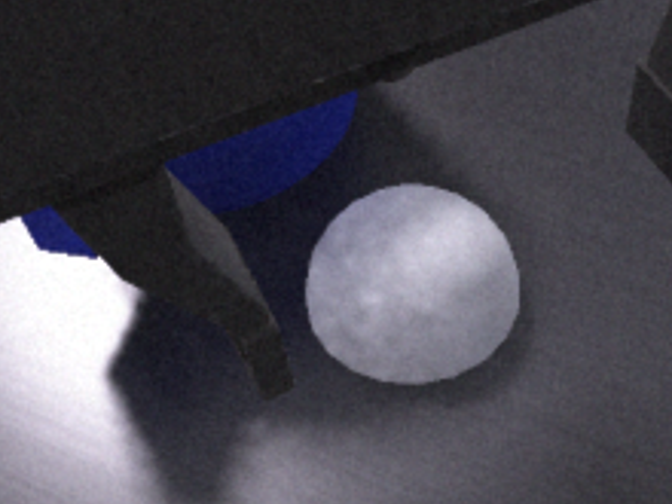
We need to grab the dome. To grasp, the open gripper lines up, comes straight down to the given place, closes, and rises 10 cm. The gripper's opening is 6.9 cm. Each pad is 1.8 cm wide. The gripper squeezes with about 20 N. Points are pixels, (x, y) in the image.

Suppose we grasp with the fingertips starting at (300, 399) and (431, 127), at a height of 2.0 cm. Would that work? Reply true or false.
false
